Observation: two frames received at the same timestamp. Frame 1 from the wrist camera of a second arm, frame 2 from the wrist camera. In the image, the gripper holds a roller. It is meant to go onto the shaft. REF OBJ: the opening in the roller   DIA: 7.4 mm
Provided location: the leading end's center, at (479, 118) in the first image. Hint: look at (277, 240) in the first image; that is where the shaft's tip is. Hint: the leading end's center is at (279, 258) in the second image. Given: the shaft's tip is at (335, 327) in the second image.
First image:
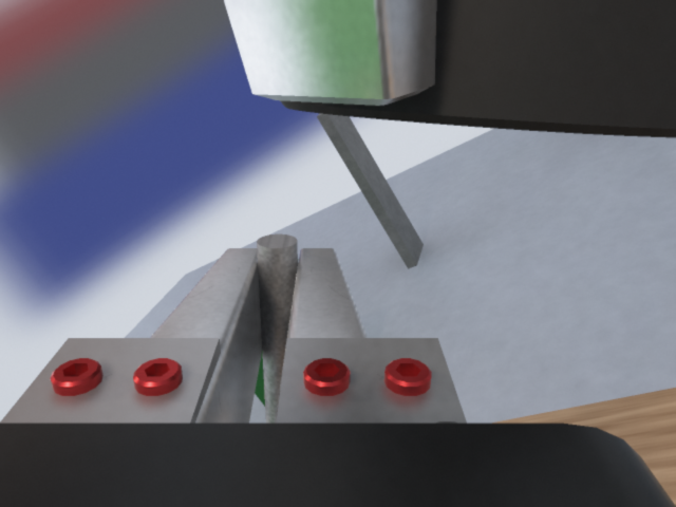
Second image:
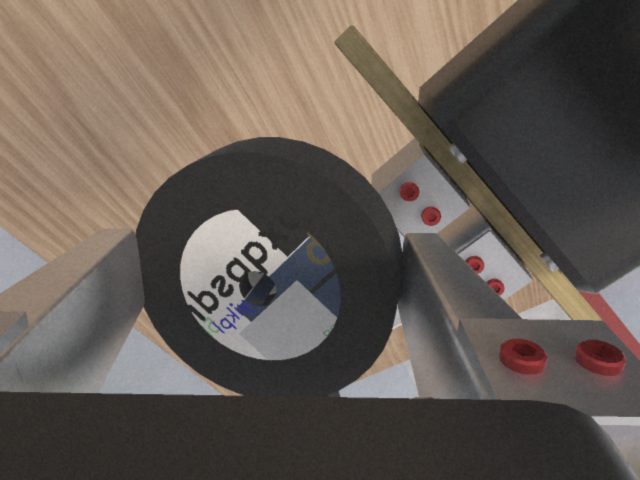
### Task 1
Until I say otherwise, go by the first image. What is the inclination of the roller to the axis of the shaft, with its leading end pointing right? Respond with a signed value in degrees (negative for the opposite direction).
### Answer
-3

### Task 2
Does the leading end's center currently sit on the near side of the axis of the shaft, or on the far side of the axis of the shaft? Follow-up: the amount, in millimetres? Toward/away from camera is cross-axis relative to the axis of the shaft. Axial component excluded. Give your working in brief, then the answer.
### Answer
The first image: leading end at (479, 118), shaft at (277, 240)
The second image: leading end at (279, 258), shaft at (335, 327)
Let g be the gap along the axis, d the offset away from the first image's camera, and s the offset to the right in the first image
s ≈ 28.8 mm
In the first image it looks 14.9 mm out along the axis: 0.94 g + 0.34 d - 0.06 s = 14.9
In the second image it looks -14.1 mm across the axis (right is positive): -0.68 d - 0.73 s = -14.1
Solving: g = 21.4 mm, d = -10.2 mm
Answer: 10.2 mm to the near side

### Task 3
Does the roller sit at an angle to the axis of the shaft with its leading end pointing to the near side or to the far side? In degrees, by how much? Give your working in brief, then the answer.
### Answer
If it were straight, the roller would be seen about 83° from end-on
It's seen about 88° from end-on
Its back end leans 88 - 83 = 5° to the far side, so its leading end points to the near side
Answer: 5 deg to the near side
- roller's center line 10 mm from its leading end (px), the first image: (490, 36)
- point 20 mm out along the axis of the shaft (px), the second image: (327, 372)
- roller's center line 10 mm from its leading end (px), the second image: (264, 279)
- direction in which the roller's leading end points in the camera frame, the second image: [0.24, -0.37, 0.90]
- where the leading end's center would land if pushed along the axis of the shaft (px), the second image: (296, 224)
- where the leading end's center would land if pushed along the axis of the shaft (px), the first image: (464, 270)
